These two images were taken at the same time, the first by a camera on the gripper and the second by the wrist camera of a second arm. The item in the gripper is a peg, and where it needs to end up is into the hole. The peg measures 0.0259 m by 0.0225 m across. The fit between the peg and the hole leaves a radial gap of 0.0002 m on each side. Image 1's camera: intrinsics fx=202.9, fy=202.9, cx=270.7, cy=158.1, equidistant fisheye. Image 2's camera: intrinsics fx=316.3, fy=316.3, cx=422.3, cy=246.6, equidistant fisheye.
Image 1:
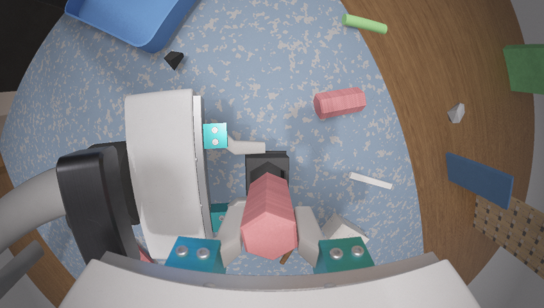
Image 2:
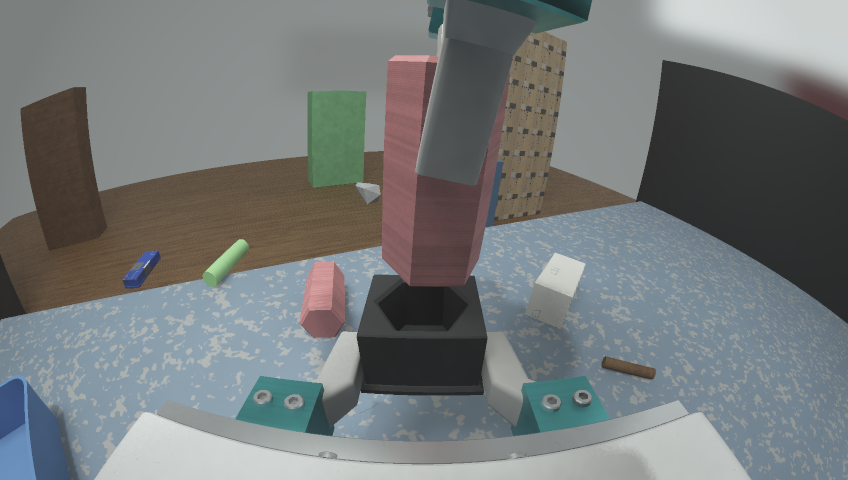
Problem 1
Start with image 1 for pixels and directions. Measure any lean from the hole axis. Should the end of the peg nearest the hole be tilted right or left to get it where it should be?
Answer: left

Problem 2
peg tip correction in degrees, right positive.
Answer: -6

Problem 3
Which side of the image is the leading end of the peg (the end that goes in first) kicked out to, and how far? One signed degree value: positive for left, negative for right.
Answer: -6°

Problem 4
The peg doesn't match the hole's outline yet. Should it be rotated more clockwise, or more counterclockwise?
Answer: It should be rotated more clockwise.

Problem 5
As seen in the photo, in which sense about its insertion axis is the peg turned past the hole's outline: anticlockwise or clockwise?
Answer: anticlockwise

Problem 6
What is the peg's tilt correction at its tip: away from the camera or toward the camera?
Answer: The tip needs 3° away from the camera.

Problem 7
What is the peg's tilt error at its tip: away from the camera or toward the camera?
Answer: The tip is off by 3° toward the camera.

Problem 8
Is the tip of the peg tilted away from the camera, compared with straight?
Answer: No

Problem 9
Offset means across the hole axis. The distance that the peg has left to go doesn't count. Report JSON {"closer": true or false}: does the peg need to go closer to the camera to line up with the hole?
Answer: {"closer": true}

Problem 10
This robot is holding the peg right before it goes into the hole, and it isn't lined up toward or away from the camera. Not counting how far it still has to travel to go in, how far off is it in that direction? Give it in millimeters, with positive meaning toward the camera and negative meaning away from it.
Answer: -2.1 mm
